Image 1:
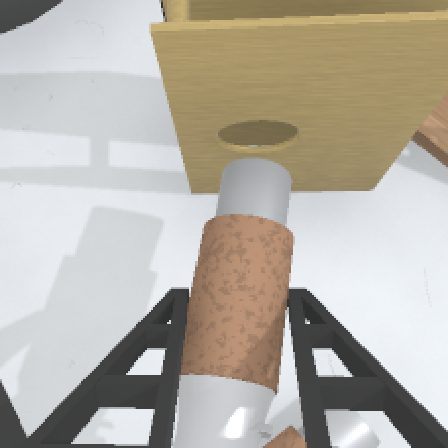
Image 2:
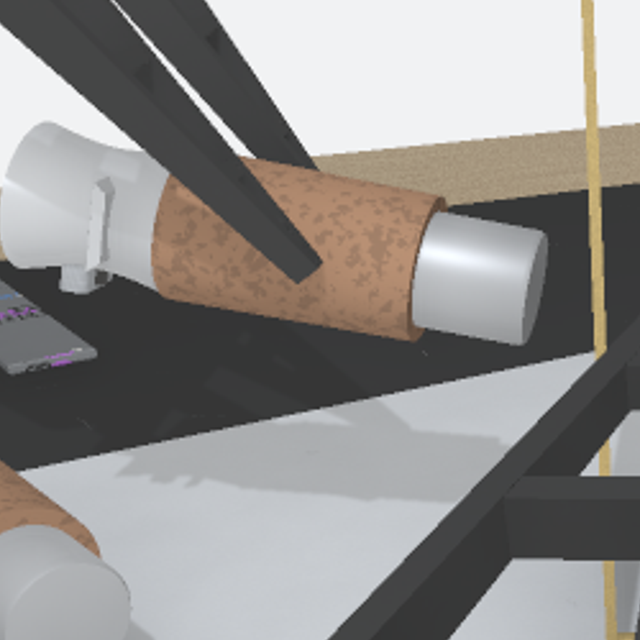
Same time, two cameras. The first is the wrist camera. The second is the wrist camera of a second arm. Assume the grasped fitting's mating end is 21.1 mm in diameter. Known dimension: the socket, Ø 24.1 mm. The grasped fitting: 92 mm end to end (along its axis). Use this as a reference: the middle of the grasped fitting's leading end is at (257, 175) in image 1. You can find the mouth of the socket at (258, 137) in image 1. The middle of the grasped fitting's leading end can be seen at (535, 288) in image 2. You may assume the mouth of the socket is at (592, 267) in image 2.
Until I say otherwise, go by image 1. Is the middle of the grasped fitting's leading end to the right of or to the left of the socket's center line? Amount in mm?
left, 0.4 mm

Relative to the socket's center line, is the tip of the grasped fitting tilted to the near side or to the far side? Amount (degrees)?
far side, 11 degrees

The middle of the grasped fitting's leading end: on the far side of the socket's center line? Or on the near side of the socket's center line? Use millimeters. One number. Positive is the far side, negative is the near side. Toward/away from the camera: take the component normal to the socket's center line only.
3.7

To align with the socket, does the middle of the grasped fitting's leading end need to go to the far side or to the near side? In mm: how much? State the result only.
near side, 3.7 mm

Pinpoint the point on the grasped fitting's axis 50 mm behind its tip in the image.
(233, 333)

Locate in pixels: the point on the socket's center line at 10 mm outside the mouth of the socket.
(258, 169)

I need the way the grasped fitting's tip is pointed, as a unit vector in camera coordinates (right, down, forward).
[0.16, -0.94, 0.31]

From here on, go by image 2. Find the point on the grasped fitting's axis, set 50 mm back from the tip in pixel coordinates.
(264, 237)

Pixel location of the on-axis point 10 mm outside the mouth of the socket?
(536, 269)

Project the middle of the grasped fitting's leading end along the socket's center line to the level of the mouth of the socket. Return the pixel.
(593, 286)

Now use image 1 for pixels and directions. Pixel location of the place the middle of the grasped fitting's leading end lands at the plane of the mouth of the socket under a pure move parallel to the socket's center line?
(256, 142)
